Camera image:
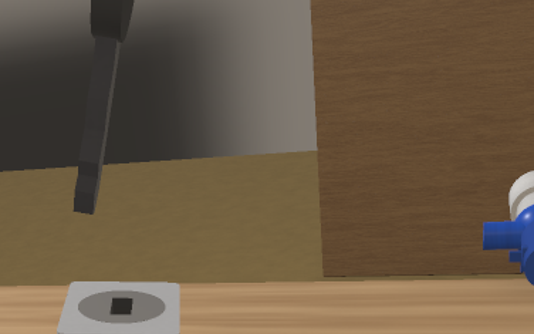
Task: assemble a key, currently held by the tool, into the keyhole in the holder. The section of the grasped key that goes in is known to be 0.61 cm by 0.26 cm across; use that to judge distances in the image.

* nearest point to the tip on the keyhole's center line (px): [121, 212]
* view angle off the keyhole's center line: 68.3°
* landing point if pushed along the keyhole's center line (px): [86, 306]
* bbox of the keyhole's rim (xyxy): [109, 297, 133, 315]
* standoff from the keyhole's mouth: 13.2 mm
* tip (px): [83, 211]
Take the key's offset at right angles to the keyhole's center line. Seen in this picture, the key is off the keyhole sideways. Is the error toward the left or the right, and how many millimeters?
Toward the left, 4.9 mm
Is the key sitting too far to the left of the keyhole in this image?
Yes
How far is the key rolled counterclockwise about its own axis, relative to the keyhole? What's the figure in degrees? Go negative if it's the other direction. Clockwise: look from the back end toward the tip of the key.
-2.2
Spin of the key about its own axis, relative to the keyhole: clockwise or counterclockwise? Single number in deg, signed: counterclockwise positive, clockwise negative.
-2.2
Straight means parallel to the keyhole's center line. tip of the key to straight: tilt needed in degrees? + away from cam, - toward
+5.4°
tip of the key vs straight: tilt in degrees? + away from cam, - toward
-5.4°
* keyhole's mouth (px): [121, 306]
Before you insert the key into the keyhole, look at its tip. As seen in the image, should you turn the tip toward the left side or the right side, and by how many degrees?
The right side, 9.3 degrees
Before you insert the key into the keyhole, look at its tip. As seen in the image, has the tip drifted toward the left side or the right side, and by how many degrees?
The left side, 9.3 degrees
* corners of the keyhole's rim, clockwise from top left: [112, 297], [133, 298], [131, 315], [109, 315]
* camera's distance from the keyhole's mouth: 12.7 cm
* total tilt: 10.7°
